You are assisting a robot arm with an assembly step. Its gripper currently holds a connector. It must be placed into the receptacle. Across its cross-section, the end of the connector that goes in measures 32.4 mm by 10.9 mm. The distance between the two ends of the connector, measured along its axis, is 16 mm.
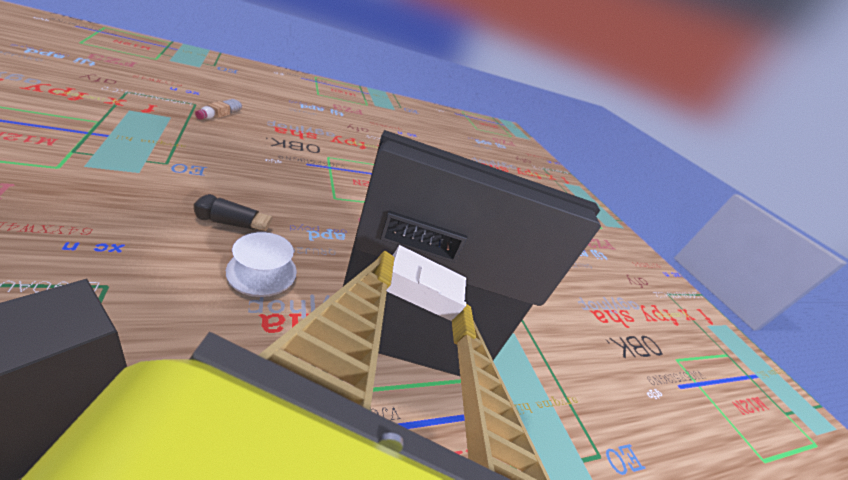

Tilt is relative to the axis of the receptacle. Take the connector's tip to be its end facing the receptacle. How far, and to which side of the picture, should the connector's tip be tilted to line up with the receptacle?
2° to the left
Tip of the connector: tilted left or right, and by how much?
Right by 2°
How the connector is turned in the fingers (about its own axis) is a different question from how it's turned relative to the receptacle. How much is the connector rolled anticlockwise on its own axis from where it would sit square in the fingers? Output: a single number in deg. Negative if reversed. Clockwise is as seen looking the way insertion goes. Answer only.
10
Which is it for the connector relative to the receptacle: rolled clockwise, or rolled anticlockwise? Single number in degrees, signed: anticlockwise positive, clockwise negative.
-10
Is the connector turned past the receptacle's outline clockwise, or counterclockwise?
clockwise
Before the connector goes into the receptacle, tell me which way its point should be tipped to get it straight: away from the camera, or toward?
Away
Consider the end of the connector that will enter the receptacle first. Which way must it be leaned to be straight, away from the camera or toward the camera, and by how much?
Away from the camera, 4°
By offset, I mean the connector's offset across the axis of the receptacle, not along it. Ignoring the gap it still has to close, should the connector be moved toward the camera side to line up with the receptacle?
Yes
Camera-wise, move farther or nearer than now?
Nearer
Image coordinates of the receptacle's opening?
(422, 239)
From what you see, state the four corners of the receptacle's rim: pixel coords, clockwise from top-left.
(390, 217), (462, 240), (453, 259), (384, 238)
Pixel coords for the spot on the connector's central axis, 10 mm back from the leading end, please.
(424, 285)
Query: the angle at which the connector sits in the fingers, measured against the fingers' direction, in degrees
13 degrees
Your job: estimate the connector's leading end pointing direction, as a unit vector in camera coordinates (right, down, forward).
[0.14, -0.62, 0.78]
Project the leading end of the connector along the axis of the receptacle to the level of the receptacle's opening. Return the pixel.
(429, 253)
